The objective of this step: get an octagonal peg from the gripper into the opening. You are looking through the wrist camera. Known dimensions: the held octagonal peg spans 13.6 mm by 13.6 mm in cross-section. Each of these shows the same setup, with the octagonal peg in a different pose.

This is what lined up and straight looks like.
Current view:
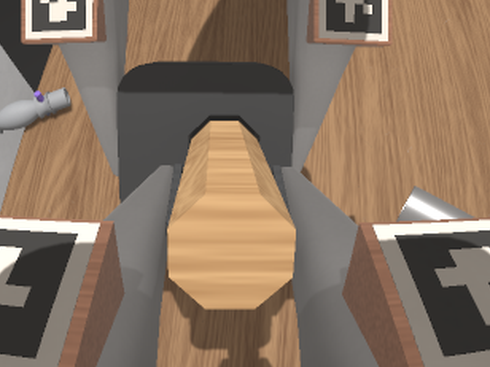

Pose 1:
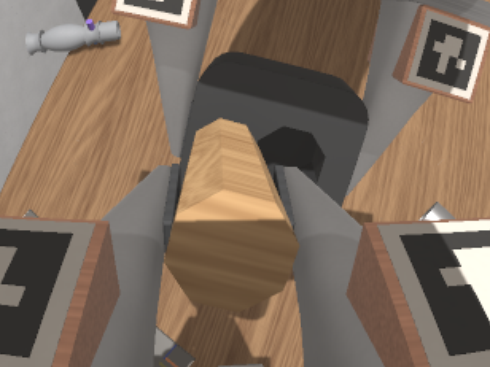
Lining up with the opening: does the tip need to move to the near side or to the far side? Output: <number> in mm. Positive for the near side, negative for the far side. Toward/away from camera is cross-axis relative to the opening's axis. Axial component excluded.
-3
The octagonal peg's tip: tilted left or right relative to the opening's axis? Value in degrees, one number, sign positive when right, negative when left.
-5
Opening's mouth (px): (288, 161)
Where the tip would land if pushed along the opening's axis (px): (225, 147)
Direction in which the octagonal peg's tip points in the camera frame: [0.02, -0.18, 0.98]

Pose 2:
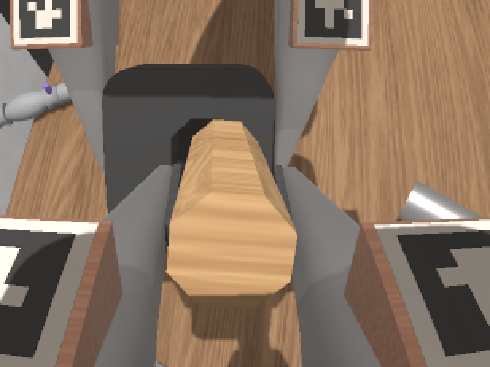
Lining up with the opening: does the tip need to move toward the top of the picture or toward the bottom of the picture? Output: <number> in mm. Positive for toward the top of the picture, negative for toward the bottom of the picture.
-1
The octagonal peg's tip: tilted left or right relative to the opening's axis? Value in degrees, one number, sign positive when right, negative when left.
-2
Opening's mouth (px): (205, 152)
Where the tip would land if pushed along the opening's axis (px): (224, 147)
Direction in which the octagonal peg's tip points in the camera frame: [0.02, -0.18, 0.98]

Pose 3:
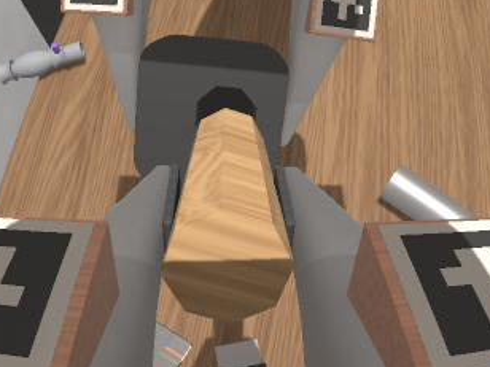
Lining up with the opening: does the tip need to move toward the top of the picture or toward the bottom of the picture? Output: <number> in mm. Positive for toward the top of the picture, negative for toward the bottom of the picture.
0
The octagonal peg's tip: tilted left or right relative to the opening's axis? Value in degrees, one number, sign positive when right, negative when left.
0
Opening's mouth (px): (225, 116)
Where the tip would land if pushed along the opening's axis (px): (228, 118)
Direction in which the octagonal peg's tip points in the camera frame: [0.04, -0.26, 0.96]
